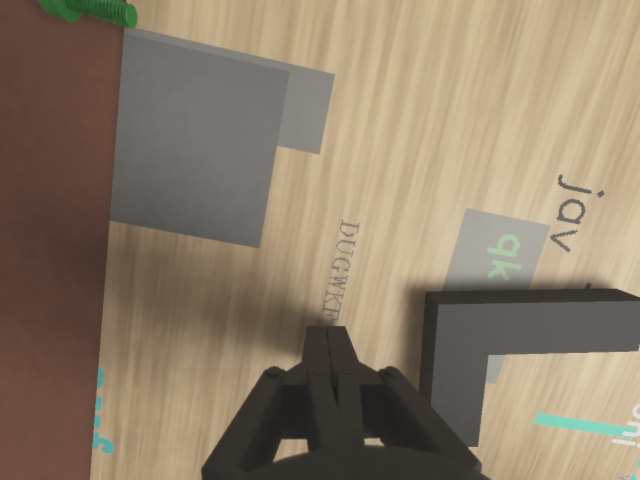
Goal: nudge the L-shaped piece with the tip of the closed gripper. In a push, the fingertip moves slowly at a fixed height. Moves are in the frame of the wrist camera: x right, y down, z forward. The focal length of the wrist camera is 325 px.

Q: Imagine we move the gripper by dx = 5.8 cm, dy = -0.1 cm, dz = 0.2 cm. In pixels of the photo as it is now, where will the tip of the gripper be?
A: (447, 342)

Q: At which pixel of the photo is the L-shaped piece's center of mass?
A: (501, 345)

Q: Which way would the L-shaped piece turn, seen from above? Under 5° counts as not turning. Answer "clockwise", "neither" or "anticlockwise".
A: neither
